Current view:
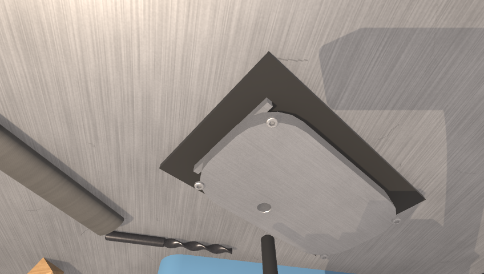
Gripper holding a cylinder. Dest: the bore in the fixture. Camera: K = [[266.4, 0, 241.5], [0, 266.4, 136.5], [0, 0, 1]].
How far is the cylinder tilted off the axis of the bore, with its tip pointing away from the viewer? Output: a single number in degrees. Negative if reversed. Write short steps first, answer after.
Tip at (267, 237)
10 mm back along its center line: (269, 257)
If it were straight, that would be at (269, 257)
The difference has a component of 0.0 px toward the viewer
At about 1.17 px/mm, that's 0.0 / 1.17 = 0.0 mm
Its back end leans asin(0.0 / 10) = 0° that way
=> 0
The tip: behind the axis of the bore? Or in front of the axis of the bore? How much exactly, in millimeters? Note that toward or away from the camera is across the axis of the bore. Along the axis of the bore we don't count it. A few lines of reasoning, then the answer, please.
Tip at (267, 237), bore at (264, 207)
Gap along the axis ≈ 11.1 mm
Pushed straight in, it lands at (265, 217)
Its miss has a component of 10.0 px away from the viewer
Scale that way ≈ 1.24 px/mm
Offset = 10.0 / 1.24 = 8.1 mm
=> Behind, 8.1 mm
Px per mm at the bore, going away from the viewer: 1.3
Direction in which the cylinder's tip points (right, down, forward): [0.00, -0.60, 0.80]
